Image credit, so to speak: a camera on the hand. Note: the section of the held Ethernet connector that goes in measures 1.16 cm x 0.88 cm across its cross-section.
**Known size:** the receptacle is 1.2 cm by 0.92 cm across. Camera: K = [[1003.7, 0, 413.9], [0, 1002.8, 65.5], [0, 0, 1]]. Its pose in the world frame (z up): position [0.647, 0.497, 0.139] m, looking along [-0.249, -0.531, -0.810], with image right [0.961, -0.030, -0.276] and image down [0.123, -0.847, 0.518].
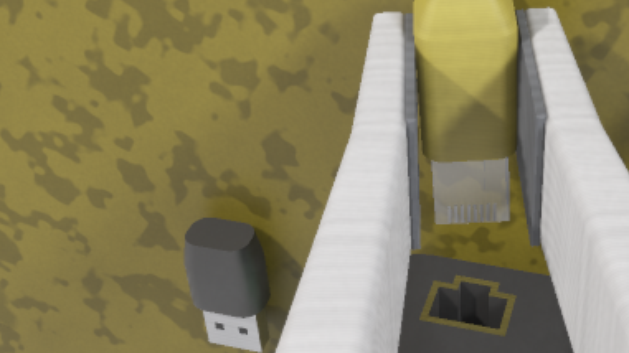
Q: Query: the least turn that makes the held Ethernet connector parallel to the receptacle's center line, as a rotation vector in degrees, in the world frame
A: [-3, 0, -1]
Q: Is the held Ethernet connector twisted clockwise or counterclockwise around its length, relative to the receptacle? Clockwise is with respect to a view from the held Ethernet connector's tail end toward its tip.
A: Counterclockwise
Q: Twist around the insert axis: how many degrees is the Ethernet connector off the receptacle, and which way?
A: 17°, counterclockwise
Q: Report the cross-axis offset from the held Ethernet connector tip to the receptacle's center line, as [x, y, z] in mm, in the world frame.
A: [0.5, 0.0, 4.2]
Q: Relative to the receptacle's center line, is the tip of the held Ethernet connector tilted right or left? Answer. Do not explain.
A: Right
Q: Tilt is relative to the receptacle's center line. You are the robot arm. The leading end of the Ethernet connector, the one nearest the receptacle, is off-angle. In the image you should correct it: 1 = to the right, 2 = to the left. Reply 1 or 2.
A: 2
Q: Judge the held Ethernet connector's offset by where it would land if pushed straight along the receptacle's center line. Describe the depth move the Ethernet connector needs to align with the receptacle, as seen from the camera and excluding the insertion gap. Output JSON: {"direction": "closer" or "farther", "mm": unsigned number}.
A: {"direction": "closer", "mm": 4.2}
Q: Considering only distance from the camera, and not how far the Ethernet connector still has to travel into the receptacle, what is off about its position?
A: It is too far from the camera
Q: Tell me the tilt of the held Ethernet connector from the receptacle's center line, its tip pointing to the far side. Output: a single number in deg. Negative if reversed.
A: +2
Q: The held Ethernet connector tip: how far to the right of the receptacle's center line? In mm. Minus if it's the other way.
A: +0.5
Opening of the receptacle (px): (468,307)
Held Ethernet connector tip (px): (471,209)
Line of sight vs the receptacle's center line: 44°
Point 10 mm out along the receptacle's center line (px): (468,262)
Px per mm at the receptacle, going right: 6.0
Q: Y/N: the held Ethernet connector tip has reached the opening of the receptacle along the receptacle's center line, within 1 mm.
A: No
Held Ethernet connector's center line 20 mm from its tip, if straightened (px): (471,106)
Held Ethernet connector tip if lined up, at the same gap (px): (468,227)
